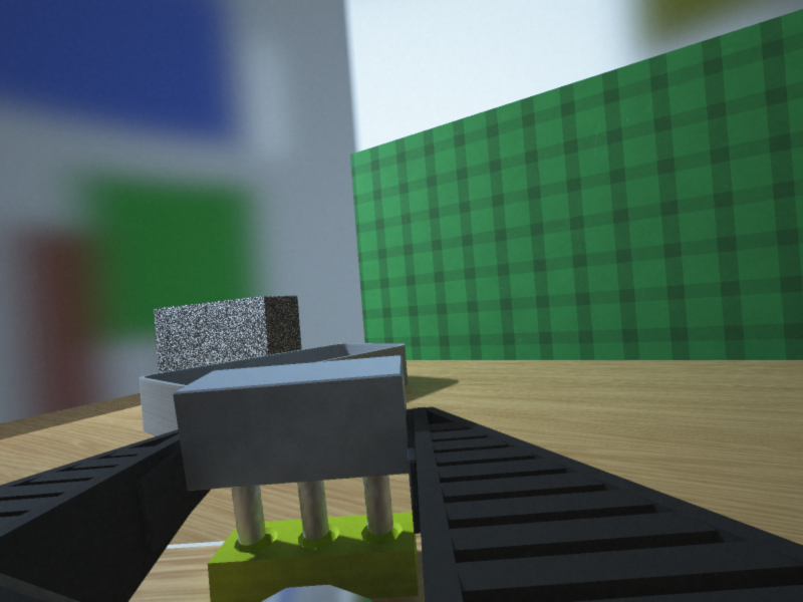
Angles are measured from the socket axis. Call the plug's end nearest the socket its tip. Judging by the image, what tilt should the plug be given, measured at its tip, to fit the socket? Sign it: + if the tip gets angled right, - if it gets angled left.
-1.9°
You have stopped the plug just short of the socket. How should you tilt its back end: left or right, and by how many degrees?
Right, 1.9°
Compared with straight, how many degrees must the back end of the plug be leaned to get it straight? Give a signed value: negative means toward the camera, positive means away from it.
+5.7°
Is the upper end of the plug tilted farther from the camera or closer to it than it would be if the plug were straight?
closer
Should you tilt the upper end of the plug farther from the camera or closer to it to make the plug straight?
farther
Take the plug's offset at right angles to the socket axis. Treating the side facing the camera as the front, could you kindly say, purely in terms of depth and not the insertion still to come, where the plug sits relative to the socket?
In front of it
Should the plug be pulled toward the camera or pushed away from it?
pushed
